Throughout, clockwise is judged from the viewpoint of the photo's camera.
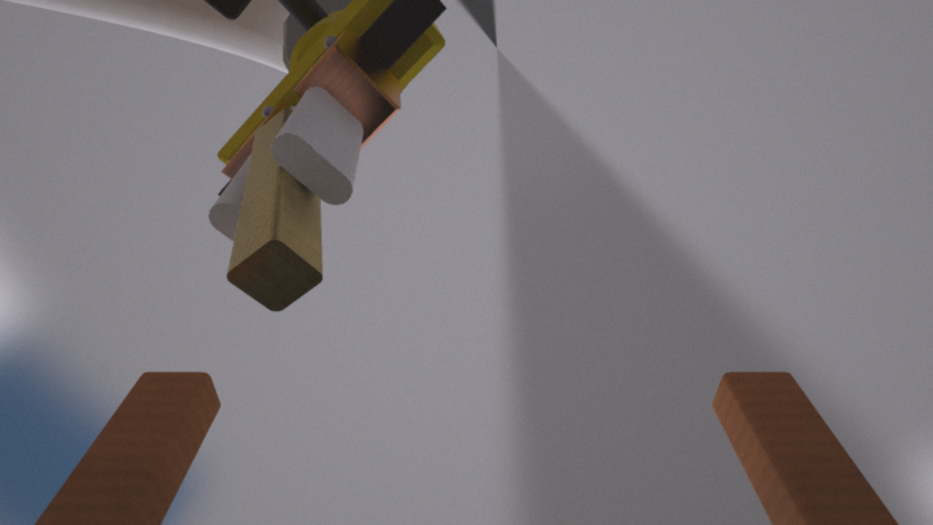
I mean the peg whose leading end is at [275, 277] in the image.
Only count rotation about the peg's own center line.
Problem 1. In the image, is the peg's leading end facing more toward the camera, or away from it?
toward
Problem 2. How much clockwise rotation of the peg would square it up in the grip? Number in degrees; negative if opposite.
-8
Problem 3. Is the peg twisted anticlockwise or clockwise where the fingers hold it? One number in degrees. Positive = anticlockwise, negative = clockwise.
-8
